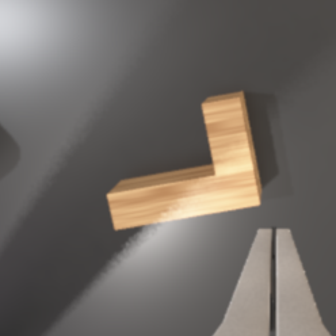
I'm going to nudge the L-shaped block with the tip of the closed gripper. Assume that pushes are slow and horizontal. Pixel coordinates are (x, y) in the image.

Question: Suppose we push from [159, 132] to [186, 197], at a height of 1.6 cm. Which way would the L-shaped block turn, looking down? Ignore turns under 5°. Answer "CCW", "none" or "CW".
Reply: CCW
